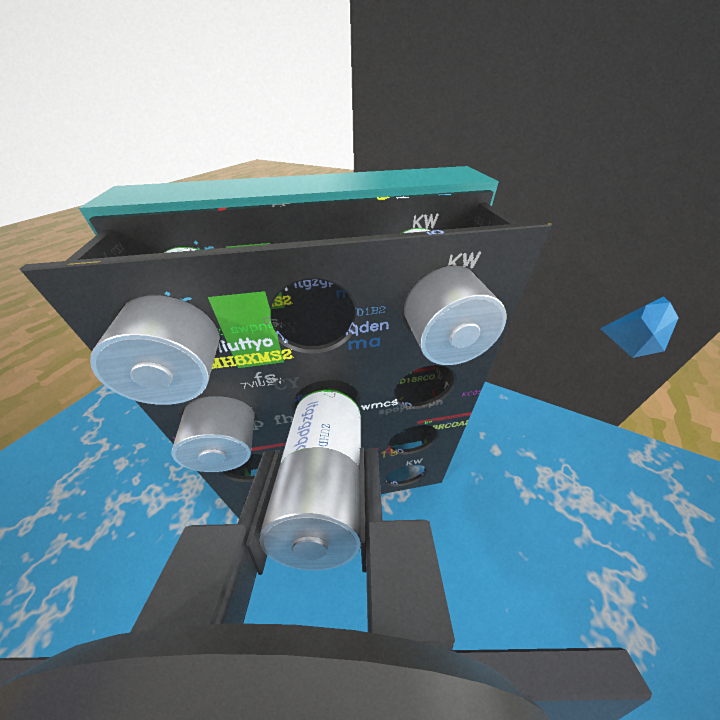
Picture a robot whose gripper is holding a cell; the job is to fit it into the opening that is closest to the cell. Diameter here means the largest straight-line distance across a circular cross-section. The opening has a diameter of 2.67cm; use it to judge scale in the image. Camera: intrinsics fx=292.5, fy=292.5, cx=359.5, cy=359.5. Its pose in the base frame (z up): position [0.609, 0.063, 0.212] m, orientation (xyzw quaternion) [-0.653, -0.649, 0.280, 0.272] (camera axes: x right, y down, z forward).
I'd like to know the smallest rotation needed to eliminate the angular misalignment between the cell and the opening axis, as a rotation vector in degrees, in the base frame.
[-3, 14, 10]
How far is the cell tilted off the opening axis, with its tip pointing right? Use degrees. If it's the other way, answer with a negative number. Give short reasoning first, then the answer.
Tip at (328, 415)
50 mm back along its center line: (310, 545)
If it were straight, that would be at (345, 560)
The difference has a component of 32.1 px left
At about 3.8 px/mm, that's 32.1 / 3.8 = 8.4 mm
Its rear end leans asin(8.4 / 50) = 10° that way, so its tip points right
So: 10
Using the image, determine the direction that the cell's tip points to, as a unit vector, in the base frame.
[-0.97, -0.01, -0.25]
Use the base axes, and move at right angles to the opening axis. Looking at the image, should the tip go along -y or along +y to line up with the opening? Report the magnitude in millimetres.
0.0 mm
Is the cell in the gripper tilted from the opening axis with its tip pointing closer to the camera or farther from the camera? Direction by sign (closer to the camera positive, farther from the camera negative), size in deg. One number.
-14
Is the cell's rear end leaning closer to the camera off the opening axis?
Yes
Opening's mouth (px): (326, 403)
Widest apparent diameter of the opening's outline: 64 px
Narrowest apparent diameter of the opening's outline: 40 px
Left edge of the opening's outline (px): (294, 407)
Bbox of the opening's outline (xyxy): [294, 381, 357, 422]
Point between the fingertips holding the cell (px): (322, 463)
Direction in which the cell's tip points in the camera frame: [0.00, -0.50, 0.87]
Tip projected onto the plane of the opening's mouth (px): (326, 403)
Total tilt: 17 degrees
